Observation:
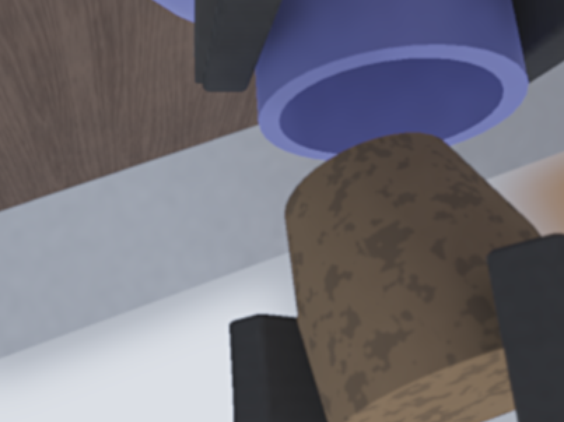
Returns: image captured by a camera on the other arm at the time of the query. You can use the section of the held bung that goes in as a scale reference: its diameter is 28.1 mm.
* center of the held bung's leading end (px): (367, 190)
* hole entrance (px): (386, 113)
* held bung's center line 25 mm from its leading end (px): (460, 376)
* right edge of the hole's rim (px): (502, 96)
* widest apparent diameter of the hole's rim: 226 px
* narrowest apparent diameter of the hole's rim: 91 px
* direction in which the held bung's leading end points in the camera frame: [-0.22, -0.80, 0.56]
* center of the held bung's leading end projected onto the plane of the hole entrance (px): (357, 104)
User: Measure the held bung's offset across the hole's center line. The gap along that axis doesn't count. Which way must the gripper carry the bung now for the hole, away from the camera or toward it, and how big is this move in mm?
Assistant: Away from the camera, 4 mm.
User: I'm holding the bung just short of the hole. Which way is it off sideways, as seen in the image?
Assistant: Left.
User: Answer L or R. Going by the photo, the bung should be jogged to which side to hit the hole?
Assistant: R
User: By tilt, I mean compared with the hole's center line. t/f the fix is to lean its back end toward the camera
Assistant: false
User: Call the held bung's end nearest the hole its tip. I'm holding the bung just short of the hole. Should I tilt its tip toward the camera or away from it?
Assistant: Toward the camera.
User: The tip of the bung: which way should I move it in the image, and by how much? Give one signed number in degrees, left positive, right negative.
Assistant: -17°
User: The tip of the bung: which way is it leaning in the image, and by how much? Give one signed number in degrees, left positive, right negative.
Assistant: 17°
